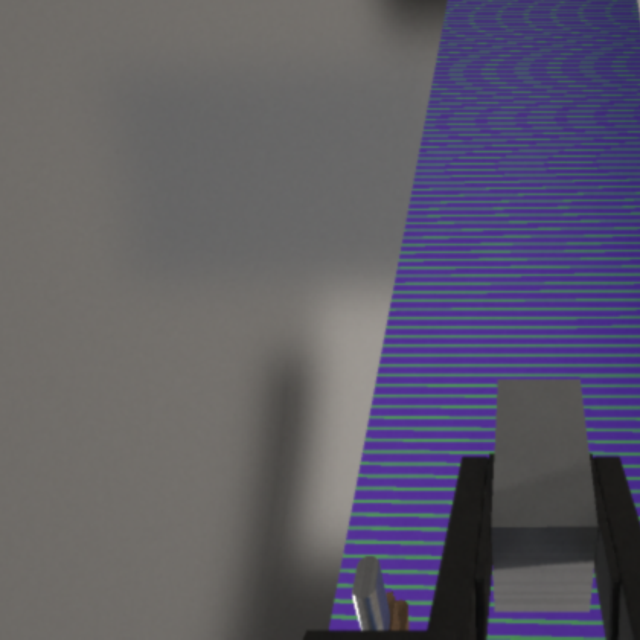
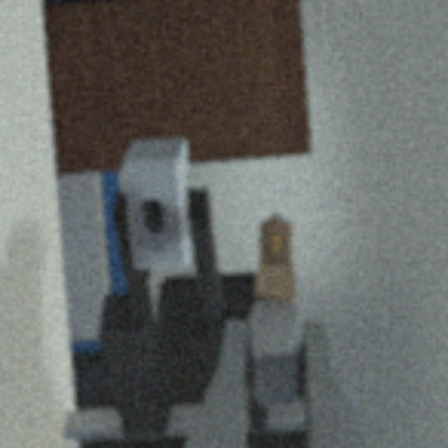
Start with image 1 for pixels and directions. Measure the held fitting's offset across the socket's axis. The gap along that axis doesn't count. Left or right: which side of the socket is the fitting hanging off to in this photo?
left
